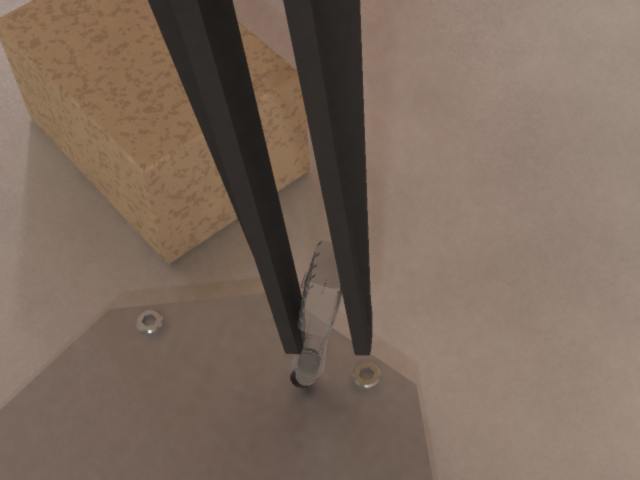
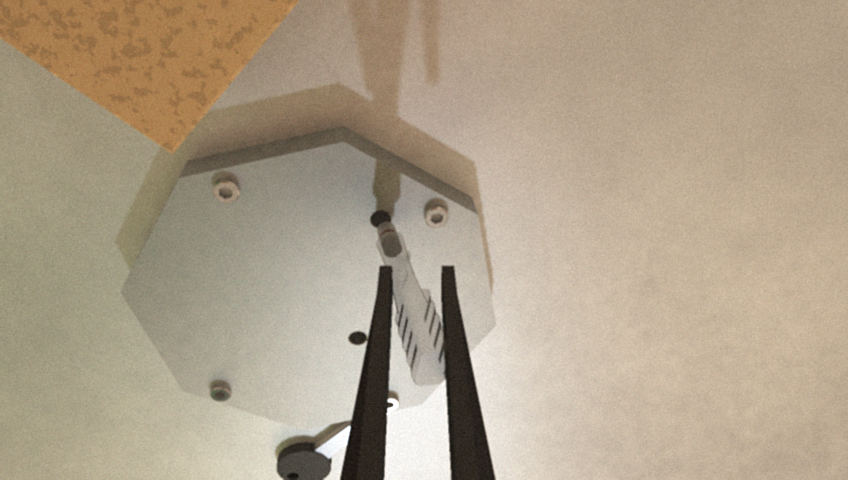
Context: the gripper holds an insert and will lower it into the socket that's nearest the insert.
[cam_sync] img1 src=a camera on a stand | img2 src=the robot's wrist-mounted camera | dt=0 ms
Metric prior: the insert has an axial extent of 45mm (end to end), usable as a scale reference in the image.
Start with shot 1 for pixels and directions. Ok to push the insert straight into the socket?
Not yet. Tilt the insert's back end 8 degrees to the left and 4 degrees away from the viewer, pivoting on its leading end. Move the insert 1 mm to the left and 1 mm away from the viewer. Then slide it straight in.
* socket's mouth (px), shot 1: (302, 376)
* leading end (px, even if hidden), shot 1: (306, 377)
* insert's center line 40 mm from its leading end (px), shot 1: (326, 278)
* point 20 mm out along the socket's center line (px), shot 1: (296, 326)
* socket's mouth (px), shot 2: (380, 219)
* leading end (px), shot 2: (385, 228)
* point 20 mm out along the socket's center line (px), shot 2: (384, 270)
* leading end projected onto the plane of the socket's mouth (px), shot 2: (385, 223)
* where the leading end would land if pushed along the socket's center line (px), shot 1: (306, 381)
